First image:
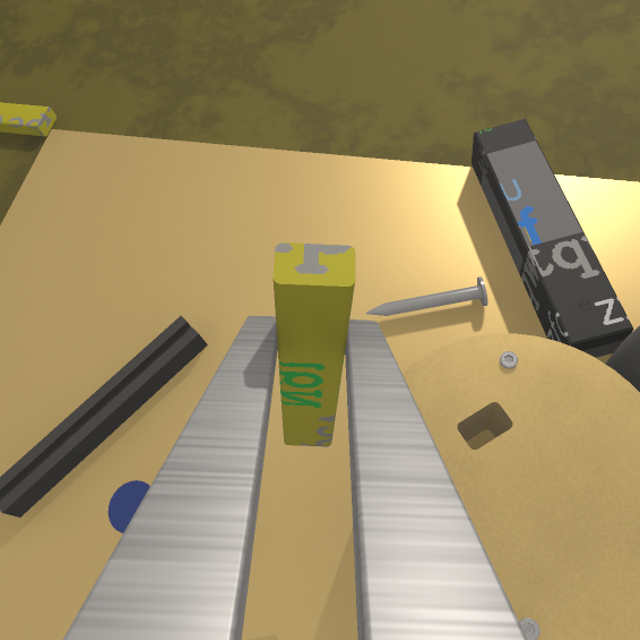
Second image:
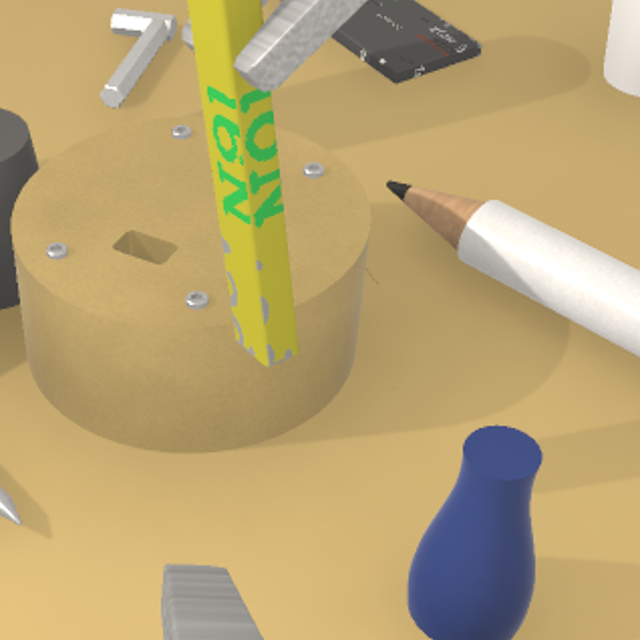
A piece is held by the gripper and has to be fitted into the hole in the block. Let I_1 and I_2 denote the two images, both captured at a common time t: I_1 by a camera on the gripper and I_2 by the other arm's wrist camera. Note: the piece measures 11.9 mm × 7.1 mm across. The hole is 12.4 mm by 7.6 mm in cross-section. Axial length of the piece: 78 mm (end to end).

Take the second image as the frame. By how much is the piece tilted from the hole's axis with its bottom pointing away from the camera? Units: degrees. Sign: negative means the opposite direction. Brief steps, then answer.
Bottom at (267, 346)
50 mm back along its center line: (233, 83)
If it were straight, that would be at (280, 98)
The difference has a component of 21.2 px away from the camera
At about 3.36 px/mm, that's 21.2 / 3.36 = 6.3 mm
Its top leans asin(6.3 / 50) = 7° that way, so its bottom points toward the camera
Final answer: -7

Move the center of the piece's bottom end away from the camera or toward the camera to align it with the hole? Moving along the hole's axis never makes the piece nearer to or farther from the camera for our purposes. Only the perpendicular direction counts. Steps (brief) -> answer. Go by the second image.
The second image: bottom at (267, 346), hole at (145, 247)
The first image: bottom at (308, 431), hole at (484, 425)
Let g be the gap along the axis, d the offset away from the second image's camera, and s the offset to the right in the second image
s ≈ 23.5 mm
In the second image it looks -18.7 mm out along the axis: 0.8 g + 0.59 d - 0.03 s = -18.7
In the first image it looks -40.3 mm across the axis (right is positive): 0.98 d - 0.18 s = -40.3
Solving: g = 4.7 mm, d = -36.8 mm
Final answer: away

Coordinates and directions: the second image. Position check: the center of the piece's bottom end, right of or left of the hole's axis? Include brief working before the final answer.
Bottom at (267, 346), hole at (145, 247)
Gap along the axis ≈ 4.9 mm
Pushed straight in, it lands at (266, 366)
Its miss has a component of 120.7 px right
Scale that way ≈ 5.15 px/mm
Offset = 120.7 / 5.15 = 23.4 mm
Final answer: right

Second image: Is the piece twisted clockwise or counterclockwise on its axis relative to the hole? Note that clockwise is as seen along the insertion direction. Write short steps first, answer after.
Across its bottom, its midline runs from (250, 353) to (284, 338)
Matched to the hole, that would run from (257, 356) to (276, 335)
So it's rolled about 31° clockwise
Final answer: clockwise

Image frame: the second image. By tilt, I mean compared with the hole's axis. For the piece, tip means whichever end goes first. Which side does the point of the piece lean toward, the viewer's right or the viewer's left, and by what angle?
The viewer's right, 8°

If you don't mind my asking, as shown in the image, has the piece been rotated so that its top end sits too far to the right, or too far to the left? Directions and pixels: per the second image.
Its top end sits 8° too far to the left.
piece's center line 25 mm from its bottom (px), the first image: (309, 395)
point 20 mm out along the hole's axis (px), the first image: (491, 401)
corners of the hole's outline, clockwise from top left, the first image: (454, 425), (496, 399), (515, 425), (473, 452)
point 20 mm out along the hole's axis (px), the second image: (142, 163)
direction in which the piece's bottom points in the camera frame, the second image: [0.20, 0.77, 0.60]
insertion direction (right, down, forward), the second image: [0.07, 0.69, 0.72]
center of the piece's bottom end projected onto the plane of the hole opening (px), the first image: (311, 436)
